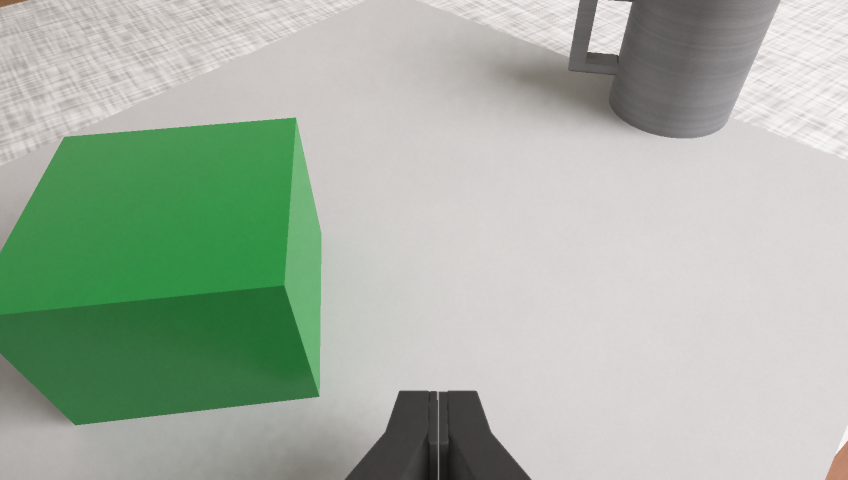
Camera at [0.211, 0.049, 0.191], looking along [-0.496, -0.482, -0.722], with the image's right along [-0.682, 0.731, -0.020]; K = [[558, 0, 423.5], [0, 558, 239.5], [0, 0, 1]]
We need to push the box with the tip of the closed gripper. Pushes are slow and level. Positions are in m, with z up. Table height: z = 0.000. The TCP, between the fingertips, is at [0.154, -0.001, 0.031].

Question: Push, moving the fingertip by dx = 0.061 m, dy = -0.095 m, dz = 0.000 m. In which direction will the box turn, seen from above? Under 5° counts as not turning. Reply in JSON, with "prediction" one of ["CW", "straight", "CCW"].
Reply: {"prediction": "CW"}
